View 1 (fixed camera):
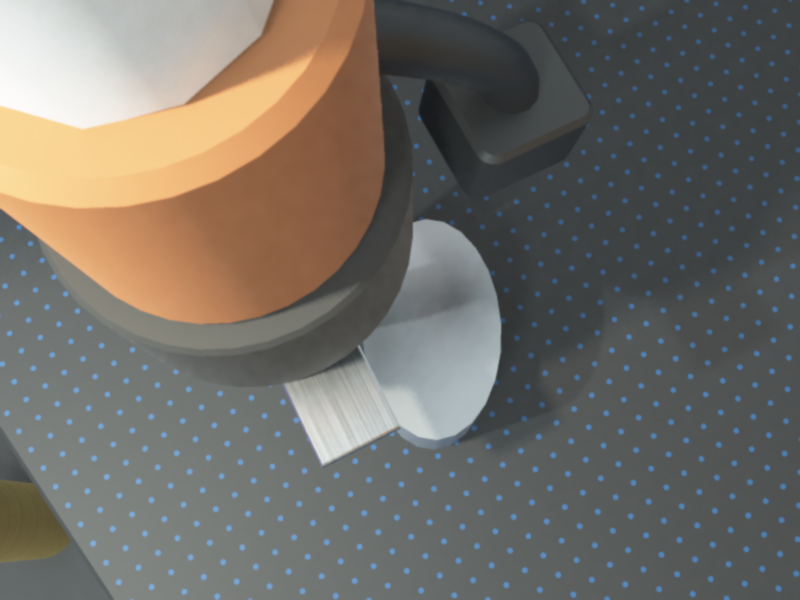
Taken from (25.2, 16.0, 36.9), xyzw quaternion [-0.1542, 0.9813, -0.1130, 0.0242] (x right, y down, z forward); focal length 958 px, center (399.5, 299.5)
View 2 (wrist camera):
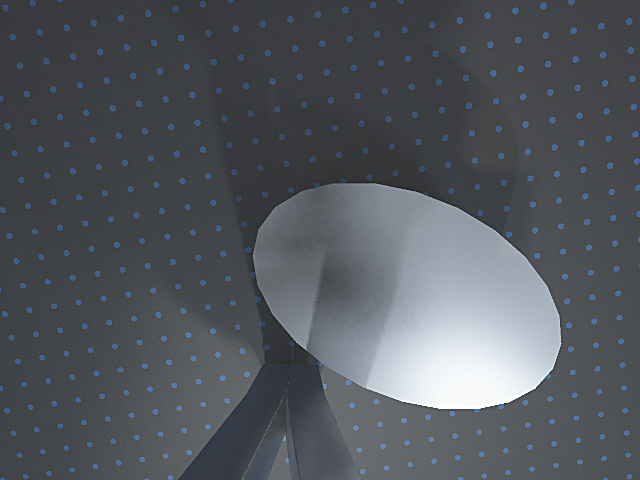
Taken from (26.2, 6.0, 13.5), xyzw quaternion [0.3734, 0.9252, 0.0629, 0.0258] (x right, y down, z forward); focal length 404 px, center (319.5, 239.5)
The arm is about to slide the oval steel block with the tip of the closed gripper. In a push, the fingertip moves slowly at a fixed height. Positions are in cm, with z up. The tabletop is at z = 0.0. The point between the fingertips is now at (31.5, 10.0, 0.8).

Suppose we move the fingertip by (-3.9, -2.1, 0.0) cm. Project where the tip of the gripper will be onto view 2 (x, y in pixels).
(332, 258)

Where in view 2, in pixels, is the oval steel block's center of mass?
(393, 279)

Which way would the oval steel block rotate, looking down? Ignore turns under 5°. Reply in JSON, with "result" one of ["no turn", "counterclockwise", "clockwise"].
{"result": "clockwise"}

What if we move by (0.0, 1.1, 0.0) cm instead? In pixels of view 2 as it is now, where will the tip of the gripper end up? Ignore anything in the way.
(313, 404)

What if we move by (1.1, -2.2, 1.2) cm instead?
(211, 375)
